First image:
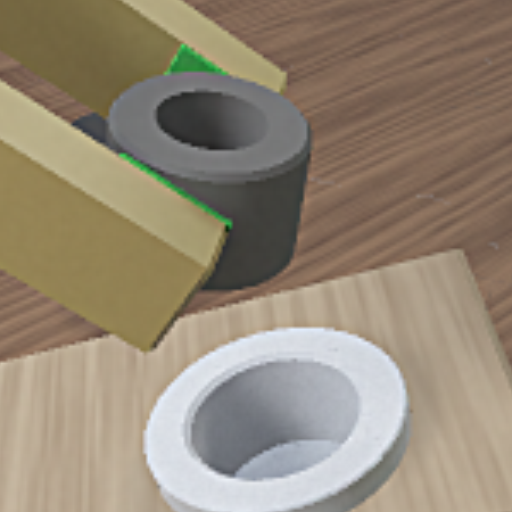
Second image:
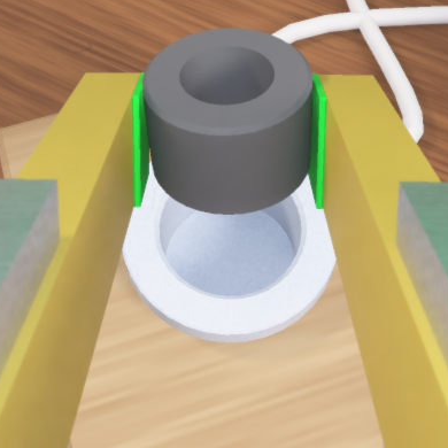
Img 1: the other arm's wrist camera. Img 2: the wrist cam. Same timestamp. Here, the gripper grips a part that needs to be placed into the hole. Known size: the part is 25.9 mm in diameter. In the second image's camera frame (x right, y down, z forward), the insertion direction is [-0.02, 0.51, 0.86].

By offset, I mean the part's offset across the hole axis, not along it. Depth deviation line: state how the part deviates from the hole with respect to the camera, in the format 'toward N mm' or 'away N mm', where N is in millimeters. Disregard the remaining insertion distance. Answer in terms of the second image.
toward 2 mm
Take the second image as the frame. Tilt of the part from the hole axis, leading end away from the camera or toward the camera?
Toward
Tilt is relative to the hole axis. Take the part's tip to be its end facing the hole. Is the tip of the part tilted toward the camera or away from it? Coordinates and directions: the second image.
toward
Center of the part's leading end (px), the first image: (202, 233)
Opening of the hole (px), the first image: (272, 412)
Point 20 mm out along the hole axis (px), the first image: (242, 313)
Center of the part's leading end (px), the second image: (231, 156)
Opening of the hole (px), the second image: (230, 225)
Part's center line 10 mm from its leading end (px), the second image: (228, 109)
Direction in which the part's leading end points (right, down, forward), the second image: [0.03, 0.77, 0.64]
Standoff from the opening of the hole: 34 mm
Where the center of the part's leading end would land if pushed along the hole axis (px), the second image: (230, 236)
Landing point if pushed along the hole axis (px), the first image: (259, 412)
